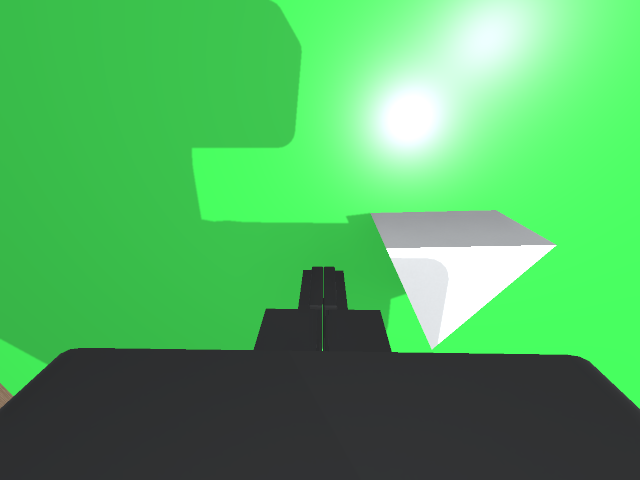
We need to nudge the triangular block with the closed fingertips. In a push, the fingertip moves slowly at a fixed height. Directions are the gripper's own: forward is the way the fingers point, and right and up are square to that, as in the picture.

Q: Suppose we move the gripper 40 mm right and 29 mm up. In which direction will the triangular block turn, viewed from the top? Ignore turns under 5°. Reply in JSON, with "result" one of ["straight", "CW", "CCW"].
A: {"result": "CW"}

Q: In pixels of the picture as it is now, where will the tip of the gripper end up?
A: [418, 229]

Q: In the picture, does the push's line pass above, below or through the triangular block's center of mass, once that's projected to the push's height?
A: Above it
